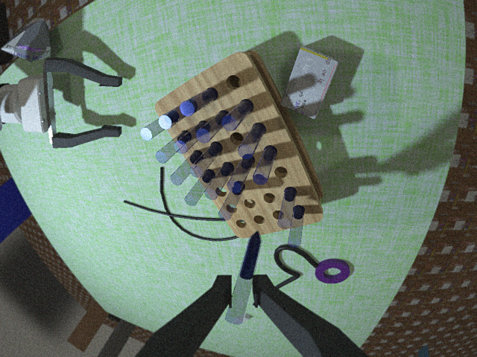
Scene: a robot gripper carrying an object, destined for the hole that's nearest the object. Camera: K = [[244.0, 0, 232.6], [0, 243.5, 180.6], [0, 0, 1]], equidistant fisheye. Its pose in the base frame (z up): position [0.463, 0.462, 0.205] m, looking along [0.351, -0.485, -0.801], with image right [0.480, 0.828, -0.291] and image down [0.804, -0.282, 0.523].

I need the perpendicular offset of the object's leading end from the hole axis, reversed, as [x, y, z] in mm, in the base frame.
[-1.4, 2.4, 0.0]
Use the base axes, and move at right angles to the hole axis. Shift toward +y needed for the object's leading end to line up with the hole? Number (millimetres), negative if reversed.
2.4
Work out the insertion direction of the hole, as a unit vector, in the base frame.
[0.00, 0.00, -1.00]
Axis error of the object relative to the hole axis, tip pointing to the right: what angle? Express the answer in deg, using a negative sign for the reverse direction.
-2.8
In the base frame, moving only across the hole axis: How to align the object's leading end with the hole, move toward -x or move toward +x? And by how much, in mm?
1.4 mm -x
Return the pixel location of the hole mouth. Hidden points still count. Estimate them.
(269, 198)
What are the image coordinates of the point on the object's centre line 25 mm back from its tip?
(250, 257)
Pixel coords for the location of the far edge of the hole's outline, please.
(267, 202)
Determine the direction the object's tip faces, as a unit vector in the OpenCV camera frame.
[0.25, -0.54, 0.81]
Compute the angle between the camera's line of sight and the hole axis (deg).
37.1
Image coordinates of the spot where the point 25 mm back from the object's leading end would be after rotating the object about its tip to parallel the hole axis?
(249, 257)
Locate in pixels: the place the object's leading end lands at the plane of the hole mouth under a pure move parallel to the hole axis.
(267, 199)
